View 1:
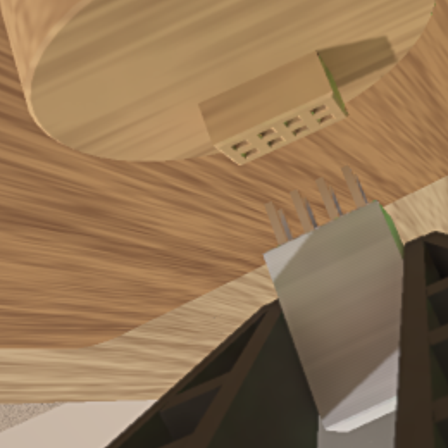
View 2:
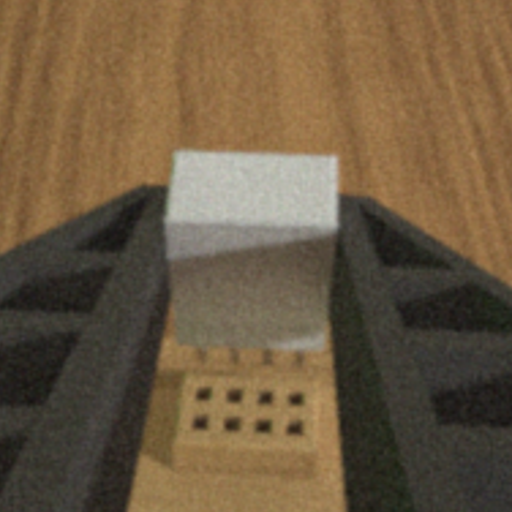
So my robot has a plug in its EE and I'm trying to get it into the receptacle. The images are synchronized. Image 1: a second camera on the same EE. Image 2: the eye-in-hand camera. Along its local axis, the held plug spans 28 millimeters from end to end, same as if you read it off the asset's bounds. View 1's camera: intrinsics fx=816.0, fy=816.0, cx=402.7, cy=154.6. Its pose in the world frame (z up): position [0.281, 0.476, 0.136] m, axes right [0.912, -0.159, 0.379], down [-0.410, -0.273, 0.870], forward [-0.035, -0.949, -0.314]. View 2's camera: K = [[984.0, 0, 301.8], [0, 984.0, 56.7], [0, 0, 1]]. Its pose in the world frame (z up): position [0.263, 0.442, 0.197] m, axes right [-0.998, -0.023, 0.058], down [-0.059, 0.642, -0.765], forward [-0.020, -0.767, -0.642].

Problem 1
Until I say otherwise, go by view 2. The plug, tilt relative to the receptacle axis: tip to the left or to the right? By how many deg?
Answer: Right, 1°
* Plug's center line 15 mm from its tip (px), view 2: (252, 268)
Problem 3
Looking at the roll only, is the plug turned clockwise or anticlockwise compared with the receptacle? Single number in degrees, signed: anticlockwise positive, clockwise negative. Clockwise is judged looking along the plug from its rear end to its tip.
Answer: 1
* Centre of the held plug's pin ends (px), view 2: (251, 345)
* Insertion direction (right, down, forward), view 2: [-0.06, 0.76, 0.64]
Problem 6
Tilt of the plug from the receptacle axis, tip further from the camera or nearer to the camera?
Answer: Further
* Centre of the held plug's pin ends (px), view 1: (311, 190)
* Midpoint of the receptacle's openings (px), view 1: (284, 132)
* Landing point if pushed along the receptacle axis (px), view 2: (250, 381)
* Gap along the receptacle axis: 7 mm
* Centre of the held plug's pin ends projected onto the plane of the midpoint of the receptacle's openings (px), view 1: (292, 140)
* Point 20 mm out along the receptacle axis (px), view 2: (252, 300)
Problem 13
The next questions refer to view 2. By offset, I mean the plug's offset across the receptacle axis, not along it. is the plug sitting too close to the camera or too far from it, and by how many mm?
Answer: too far from the camera, 4 mm
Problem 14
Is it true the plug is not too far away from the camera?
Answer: No
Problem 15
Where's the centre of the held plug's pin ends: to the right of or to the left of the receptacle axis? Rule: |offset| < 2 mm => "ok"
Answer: ok
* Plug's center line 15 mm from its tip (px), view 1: (354, 298)
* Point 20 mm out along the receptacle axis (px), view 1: (341, 280)
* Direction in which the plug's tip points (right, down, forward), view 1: [-0.38, -0.84, 0.39]
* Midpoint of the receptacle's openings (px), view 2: (247, 409)
